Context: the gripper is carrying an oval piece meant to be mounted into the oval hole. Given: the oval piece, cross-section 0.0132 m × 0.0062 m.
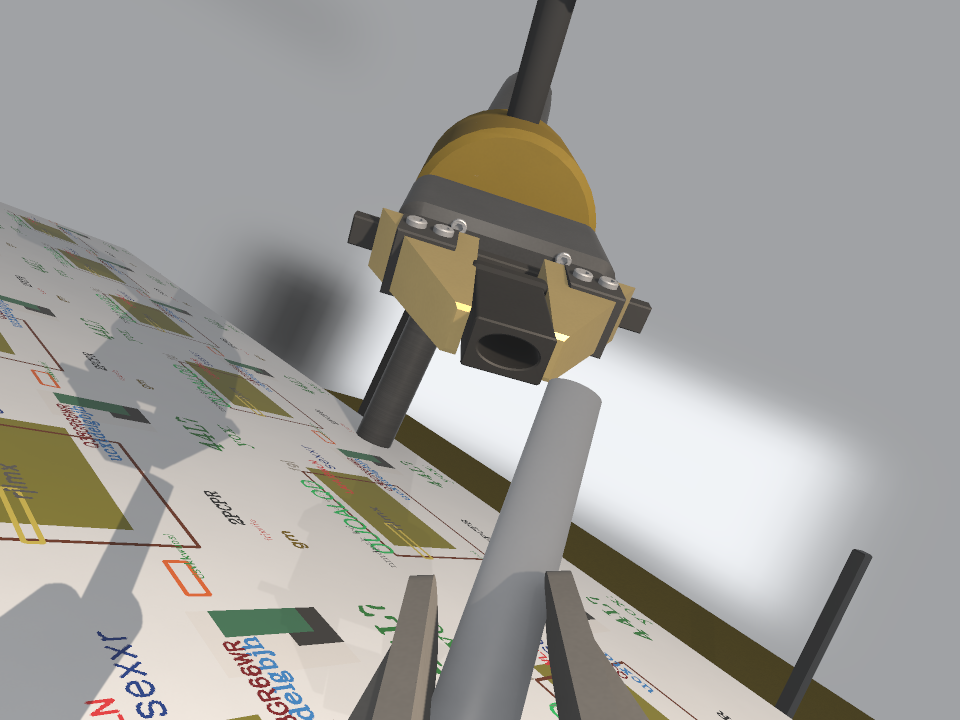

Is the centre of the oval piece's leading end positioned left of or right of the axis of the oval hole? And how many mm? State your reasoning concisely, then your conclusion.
Leading end at (574, 392), oval hole at (508, 352)
Gap along the axis ≈ 5.1 mm
Pushed straight in, it lands at (571, 382)
Its miss has a component of 56.4 px right
Scale that way ≈ 4.28 px/mm
Offset = 56.4 / 4.28 = 13.2 mm
So: 13.2 mm right

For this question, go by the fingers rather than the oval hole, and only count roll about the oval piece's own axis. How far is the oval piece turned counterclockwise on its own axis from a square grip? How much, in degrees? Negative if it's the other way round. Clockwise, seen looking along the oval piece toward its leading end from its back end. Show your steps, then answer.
Across its leading end, its midline runs from (549, 381) to (600, 403)
Square in the fingers, that would run from (547, 388) to (602, 397)
So it's rolled about 18° clockwise
So: -18

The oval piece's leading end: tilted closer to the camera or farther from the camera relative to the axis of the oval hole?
closer

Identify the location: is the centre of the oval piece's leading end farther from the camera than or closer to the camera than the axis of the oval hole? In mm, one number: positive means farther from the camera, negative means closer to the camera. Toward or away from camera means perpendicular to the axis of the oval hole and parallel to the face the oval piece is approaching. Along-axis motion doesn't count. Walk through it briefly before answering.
Leading end at (574, 392), oval hole at (508, 352)
Gap along the axis ≈ 5.1 mm
Pushed straight in, it lands at (571, 382)
Its miss has a component of 41.4 px farther from the camera
Scale that way ≈ 3.76 px/mm
Offset = 41.4 / 3.76 = 11.0 mm
So: +11.0

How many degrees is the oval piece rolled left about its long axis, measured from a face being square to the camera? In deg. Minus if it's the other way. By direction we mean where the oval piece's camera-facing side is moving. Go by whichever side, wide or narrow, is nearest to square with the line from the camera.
-8

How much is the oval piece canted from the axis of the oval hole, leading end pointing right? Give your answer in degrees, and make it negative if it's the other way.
+20

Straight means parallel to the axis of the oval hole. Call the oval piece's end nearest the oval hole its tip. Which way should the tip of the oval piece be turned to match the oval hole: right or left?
Left

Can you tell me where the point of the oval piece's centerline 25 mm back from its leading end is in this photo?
(551, 467)

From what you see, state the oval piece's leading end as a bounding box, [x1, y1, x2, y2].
[548, 378, 601, 407]

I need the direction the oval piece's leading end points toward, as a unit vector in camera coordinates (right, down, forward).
[0.30, -0.56, 0.77]
